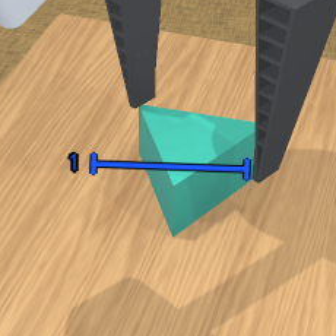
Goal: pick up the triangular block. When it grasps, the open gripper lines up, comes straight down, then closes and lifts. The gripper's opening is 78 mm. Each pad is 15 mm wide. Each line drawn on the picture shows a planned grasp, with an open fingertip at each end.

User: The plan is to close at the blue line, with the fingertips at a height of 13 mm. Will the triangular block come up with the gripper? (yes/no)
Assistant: no
